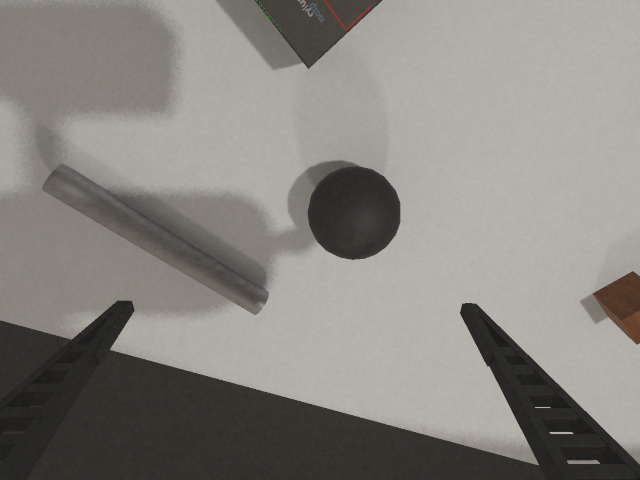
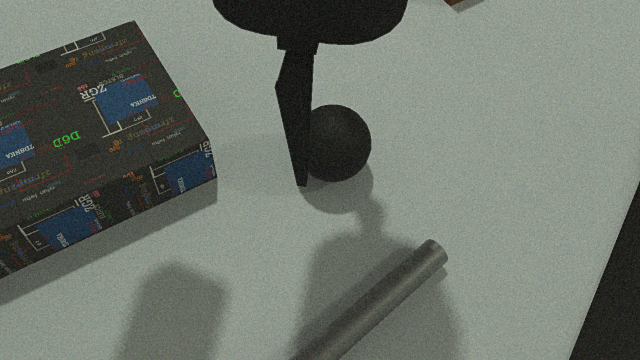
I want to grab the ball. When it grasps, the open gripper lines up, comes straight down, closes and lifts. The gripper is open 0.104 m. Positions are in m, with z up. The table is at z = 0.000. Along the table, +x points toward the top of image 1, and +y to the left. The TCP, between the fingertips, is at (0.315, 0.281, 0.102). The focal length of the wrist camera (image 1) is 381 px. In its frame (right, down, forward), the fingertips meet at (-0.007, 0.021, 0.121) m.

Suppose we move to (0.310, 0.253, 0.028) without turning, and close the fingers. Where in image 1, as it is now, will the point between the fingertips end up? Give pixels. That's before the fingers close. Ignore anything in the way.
(361, 220)

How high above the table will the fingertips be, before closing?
0.028 m

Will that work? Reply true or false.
true
